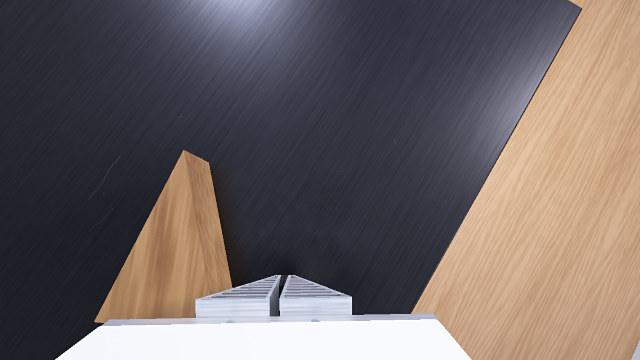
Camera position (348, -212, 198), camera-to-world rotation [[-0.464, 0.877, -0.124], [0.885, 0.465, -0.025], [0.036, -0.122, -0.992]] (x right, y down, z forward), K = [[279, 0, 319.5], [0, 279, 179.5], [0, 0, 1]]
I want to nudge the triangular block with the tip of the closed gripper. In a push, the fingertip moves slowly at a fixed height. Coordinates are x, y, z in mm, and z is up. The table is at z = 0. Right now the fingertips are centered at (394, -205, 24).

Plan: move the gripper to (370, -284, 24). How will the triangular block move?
It slides, and turns counterclockwise by about 25° (seen from above).

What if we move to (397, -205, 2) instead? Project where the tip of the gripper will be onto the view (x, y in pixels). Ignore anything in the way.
(285, 284)

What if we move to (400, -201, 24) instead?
(285, 301)

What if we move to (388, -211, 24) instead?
(281, 274)

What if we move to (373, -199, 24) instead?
(310, 261)
